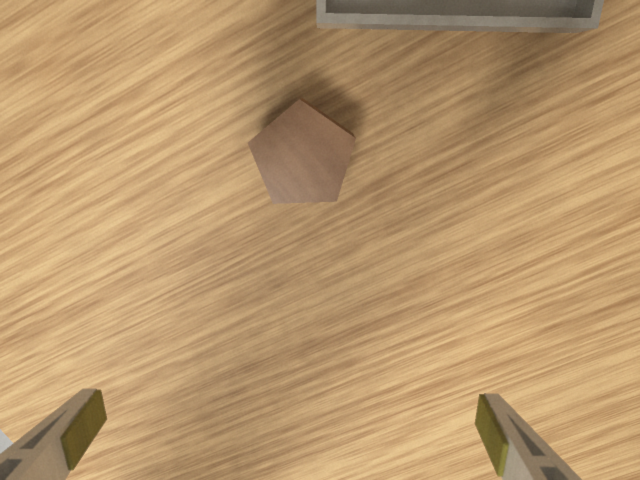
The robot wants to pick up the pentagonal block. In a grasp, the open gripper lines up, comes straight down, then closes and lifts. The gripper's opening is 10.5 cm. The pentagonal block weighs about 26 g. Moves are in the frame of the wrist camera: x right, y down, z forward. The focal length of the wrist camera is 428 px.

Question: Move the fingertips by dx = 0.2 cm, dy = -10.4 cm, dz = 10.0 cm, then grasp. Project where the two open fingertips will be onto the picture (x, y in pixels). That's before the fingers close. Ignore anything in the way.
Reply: (205, 128) and (408, 129)

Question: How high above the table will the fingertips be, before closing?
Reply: 0.3 cm

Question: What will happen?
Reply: It's held firmly, and lifts cleanly.
